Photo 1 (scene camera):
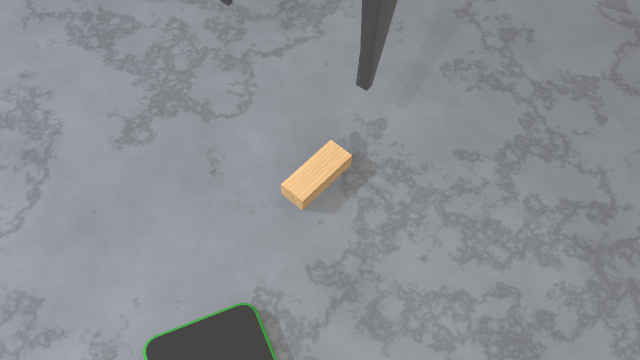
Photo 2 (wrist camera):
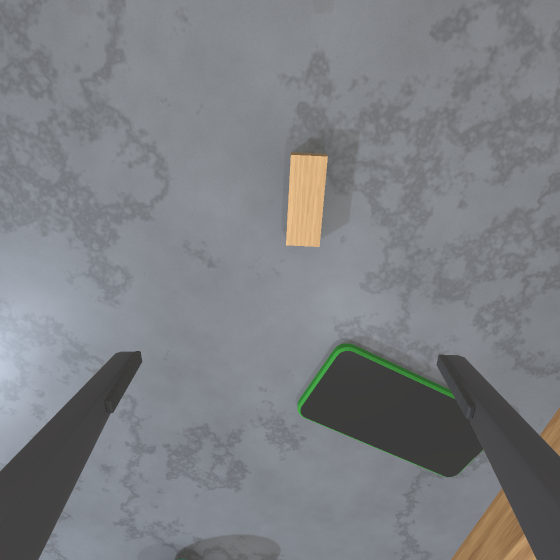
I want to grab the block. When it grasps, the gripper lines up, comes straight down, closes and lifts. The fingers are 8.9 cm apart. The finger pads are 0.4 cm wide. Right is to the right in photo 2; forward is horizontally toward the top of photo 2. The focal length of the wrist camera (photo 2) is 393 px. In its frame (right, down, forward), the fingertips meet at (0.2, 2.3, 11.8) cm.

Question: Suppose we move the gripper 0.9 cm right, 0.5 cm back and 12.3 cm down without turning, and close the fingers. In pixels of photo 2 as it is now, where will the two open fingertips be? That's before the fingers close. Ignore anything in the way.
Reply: (229, 242) and (380, 243)

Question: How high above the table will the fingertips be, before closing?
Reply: 2.0 cm

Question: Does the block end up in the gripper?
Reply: No.

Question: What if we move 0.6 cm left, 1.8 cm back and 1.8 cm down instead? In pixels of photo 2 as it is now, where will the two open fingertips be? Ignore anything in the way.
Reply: (149, 368) and (395, 371)

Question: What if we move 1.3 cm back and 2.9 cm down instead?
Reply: (172, 341) and (405, 343)

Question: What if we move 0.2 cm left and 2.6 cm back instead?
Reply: (146, 422) and (416, 426)

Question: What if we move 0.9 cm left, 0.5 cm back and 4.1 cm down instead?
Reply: (156, 306) and (377, 308)

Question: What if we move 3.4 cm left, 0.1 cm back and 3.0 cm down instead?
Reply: (80, 309) and (318, 311)
